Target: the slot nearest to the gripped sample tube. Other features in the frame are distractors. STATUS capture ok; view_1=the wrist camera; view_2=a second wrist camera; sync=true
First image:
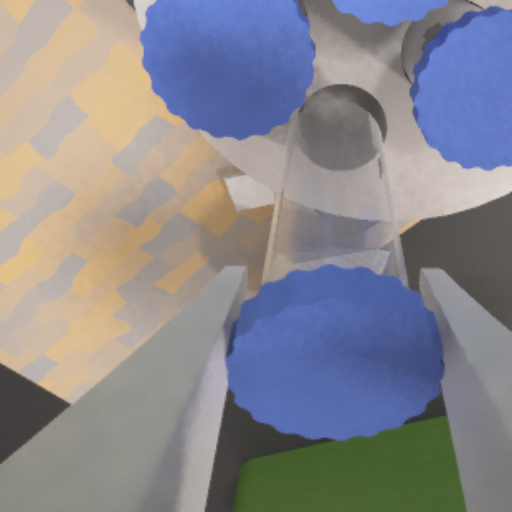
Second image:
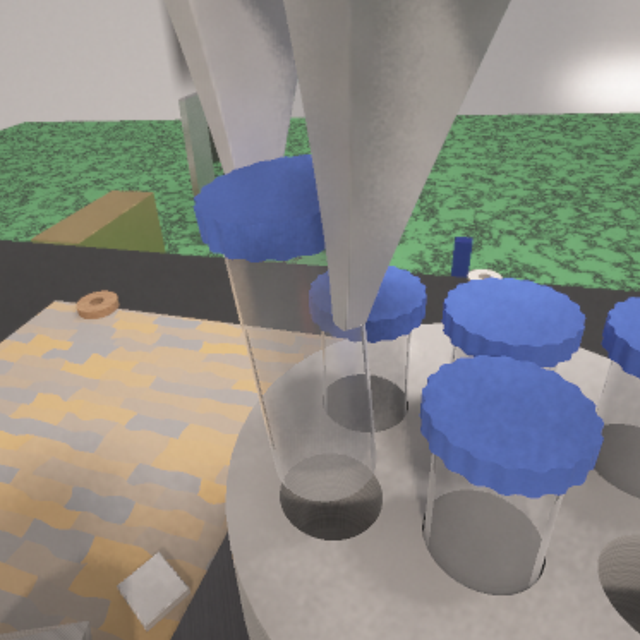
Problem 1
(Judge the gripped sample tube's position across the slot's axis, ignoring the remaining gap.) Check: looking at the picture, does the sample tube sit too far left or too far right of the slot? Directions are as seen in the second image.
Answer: Too far left

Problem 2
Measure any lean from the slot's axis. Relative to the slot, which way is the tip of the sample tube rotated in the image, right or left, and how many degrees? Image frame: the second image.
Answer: Right, 5 degrees

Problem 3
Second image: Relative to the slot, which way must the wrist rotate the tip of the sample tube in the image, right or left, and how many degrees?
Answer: Left, 5 degrees

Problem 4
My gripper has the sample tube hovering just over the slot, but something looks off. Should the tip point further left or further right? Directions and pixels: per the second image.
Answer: Further left.

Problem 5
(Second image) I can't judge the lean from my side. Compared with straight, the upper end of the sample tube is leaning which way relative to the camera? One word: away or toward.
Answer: toward

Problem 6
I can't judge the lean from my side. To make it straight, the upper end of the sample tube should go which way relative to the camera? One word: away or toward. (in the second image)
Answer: away

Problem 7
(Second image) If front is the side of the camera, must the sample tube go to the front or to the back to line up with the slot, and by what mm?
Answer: To the front, 2.1 mm.

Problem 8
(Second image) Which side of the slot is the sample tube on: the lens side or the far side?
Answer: the far side

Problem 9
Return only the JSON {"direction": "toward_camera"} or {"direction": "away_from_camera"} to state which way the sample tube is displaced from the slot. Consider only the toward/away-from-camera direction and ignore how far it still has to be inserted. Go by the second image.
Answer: {"direction": "away_from_camera"}
